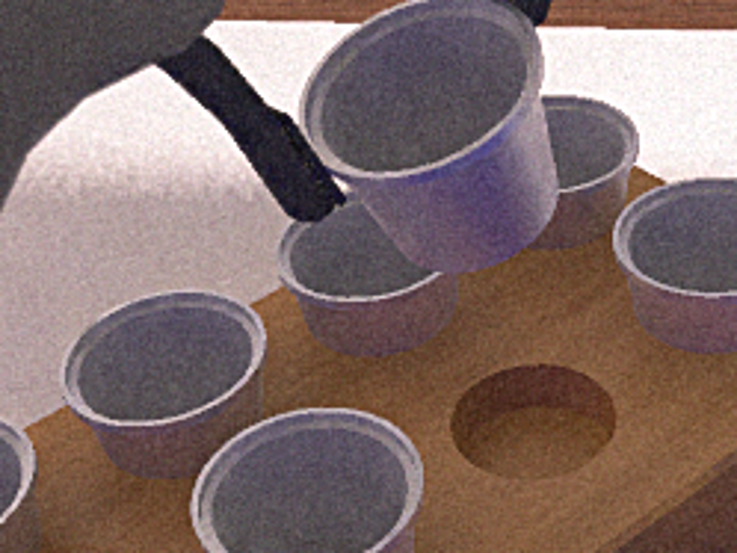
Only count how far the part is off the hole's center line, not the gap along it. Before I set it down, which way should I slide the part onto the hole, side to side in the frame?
Right

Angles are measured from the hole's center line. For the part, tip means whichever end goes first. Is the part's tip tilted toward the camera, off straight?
No.

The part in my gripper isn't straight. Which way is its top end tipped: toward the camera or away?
Toward the camera.

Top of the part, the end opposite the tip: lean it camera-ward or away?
Away

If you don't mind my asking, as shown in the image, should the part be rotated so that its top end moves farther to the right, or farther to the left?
Its top end should move 13° farther to the right.
